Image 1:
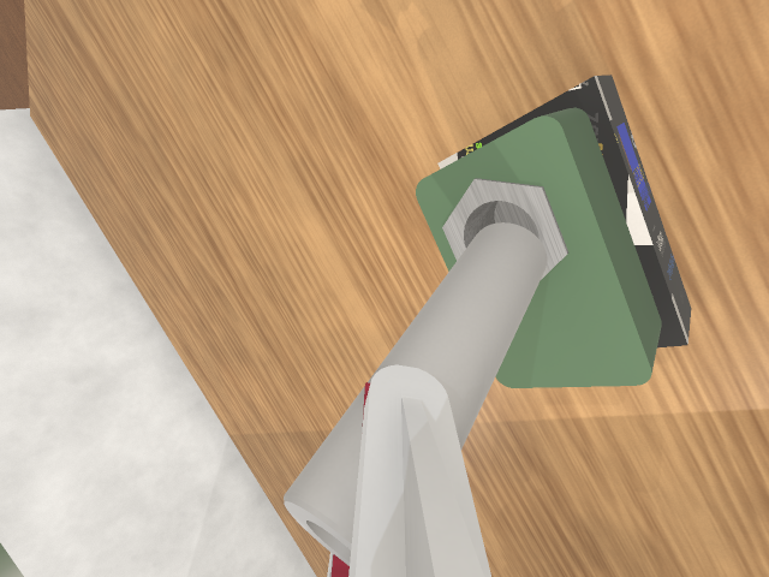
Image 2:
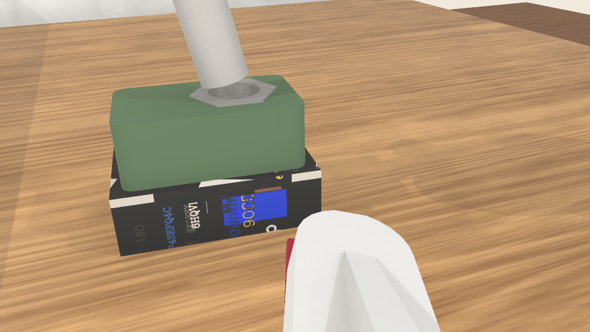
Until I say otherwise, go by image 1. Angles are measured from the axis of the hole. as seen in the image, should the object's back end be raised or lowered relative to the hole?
it should be raised.

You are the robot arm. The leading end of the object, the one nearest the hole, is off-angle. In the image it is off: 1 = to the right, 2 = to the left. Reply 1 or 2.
2

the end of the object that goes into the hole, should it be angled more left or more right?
right

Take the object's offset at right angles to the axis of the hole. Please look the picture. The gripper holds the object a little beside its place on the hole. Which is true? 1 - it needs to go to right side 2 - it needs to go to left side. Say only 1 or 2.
2

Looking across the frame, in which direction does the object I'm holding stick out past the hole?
To the right.

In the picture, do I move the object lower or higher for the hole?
Move it higher in the picture.
